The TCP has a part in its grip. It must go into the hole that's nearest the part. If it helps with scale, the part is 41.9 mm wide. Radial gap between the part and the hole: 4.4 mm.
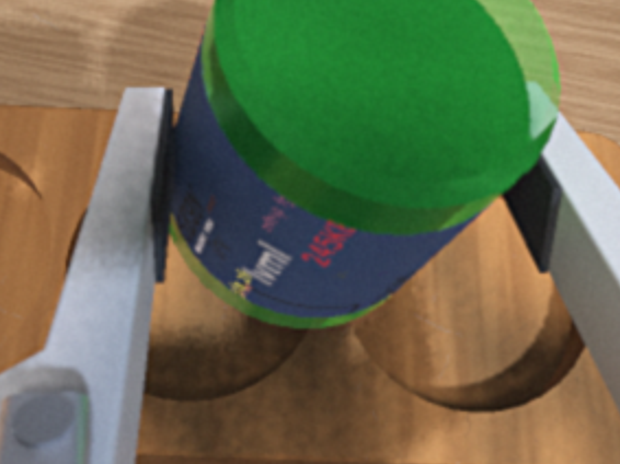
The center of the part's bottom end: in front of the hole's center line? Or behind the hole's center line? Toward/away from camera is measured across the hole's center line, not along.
in front

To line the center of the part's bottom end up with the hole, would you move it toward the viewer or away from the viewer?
away

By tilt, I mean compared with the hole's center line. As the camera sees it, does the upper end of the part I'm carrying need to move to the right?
No

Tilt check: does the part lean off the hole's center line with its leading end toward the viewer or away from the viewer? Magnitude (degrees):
4 deg toward

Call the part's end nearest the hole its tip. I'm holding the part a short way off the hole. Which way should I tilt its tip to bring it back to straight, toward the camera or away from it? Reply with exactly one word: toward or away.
away

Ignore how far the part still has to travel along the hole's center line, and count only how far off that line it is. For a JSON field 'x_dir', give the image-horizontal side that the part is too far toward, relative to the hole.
right

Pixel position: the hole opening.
[195, 266]

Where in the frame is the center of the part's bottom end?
[292, 198]

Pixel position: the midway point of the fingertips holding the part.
[332, 123]

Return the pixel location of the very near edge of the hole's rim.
[192, 401]

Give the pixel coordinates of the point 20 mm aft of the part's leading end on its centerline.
[329, 140]

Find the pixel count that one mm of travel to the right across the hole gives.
5.1

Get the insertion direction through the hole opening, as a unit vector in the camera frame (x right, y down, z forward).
[-0.04, 0.47, 0.88]

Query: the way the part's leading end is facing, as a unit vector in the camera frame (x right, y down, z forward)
[-0.24, 0.52, 0.82]

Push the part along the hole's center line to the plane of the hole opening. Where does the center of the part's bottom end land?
[282, 270]
